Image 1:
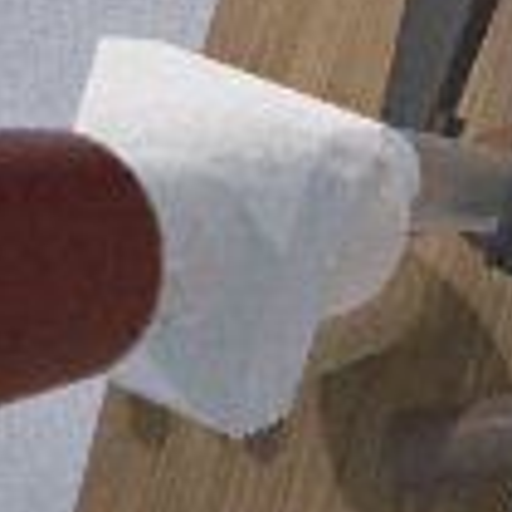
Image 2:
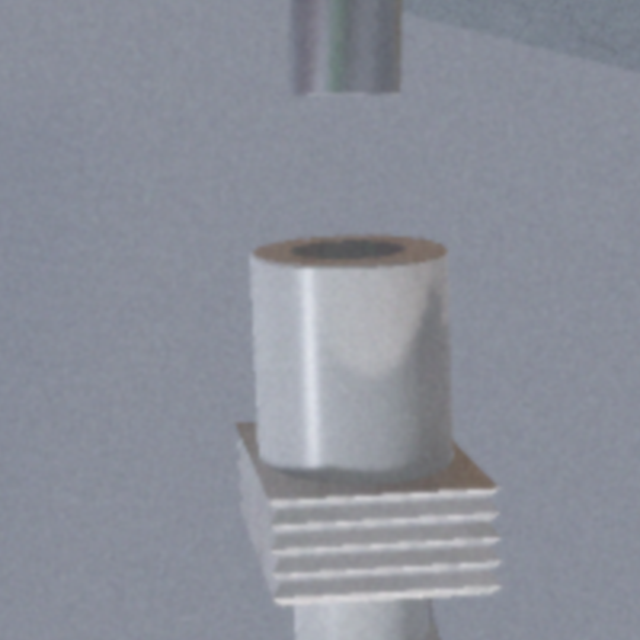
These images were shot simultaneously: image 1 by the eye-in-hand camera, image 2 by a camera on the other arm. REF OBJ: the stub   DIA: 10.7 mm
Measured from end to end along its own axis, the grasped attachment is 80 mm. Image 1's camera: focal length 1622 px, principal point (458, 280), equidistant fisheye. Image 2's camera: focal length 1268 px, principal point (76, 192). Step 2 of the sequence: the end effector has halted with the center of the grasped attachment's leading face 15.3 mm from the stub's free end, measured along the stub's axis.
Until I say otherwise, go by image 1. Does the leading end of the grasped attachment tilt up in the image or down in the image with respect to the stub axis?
up
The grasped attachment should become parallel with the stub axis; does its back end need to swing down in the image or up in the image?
up
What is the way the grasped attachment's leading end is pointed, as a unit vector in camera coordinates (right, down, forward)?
[0.28, -0.10, 0.96]
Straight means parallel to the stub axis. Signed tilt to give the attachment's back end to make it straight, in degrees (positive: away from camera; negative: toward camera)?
+3°
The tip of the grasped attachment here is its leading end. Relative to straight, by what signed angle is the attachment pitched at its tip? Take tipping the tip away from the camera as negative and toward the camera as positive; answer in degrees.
-3°
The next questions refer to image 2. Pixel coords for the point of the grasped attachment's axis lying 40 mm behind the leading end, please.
(361, 632)
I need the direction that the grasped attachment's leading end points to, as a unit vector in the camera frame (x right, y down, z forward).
[-0.06, -0.99, -0.11]
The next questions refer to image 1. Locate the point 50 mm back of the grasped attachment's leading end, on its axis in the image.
(37, 258)
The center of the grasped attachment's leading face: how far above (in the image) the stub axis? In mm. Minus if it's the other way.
-4.0
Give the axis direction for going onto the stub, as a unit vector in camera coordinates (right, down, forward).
[0.32, -0.02, 0.95]
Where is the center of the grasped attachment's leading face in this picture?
(312, 212)
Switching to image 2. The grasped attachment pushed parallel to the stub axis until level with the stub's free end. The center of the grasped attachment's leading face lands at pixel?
(350, 96)
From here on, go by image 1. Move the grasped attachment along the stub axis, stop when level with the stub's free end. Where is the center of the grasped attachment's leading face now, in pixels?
(372, 215)
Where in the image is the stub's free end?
(371, 176)
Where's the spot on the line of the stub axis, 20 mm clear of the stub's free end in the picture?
(290, 167)
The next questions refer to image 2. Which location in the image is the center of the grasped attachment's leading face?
(347, 249)
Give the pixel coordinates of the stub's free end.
(343, 95)
